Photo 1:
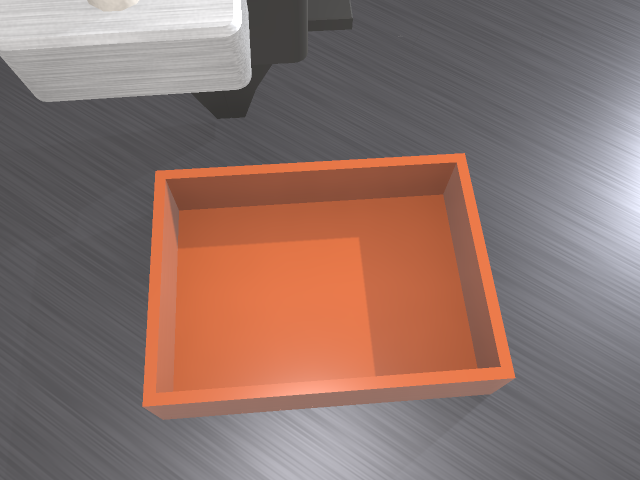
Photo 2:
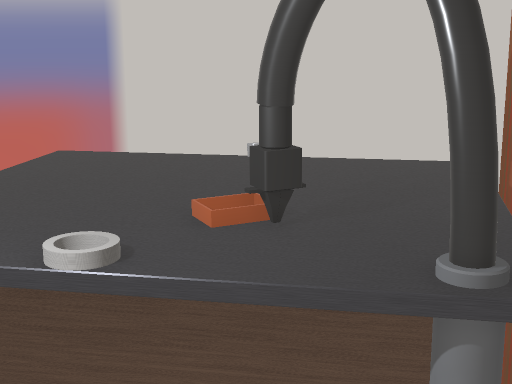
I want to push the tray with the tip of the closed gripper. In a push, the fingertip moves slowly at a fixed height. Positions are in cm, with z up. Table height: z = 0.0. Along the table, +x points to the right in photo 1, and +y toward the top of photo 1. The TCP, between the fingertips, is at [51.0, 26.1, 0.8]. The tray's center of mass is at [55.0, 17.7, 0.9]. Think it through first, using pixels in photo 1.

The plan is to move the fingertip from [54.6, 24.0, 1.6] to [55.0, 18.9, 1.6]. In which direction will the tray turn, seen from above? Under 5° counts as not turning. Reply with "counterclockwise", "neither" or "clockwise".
Center of mass: [320, 285]
Path: [310, 140] to [320, 249]
Looking along the push, its line passes 0.1 cm left of the center of mass.
That leaves almost no lever to turn it.
Answer: neither
